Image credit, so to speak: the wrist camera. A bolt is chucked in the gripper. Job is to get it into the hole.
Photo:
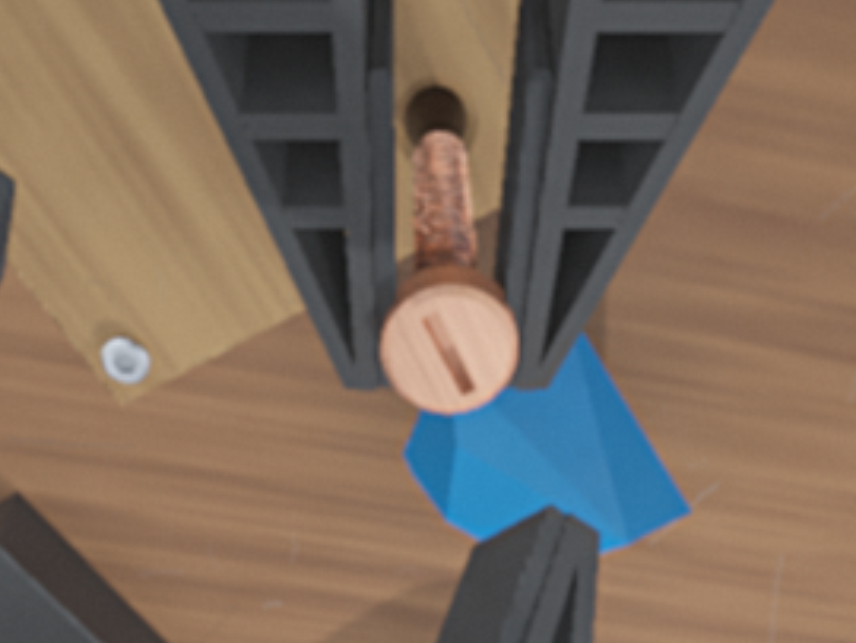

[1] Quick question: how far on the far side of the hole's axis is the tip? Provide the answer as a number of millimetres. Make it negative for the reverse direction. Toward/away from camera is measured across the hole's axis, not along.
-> 3
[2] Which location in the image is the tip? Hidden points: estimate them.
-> (439, 159)
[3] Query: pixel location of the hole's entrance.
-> (435, 124)
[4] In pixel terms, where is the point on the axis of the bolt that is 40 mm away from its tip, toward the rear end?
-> (448, 335)
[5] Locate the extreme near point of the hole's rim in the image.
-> (433, 87)
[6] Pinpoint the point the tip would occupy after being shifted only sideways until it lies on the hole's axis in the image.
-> (436, 131)
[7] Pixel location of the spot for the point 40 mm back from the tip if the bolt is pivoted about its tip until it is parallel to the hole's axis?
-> (450, 333)
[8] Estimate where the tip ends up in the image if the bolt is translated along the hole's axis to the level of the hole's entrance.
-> (439, 152)
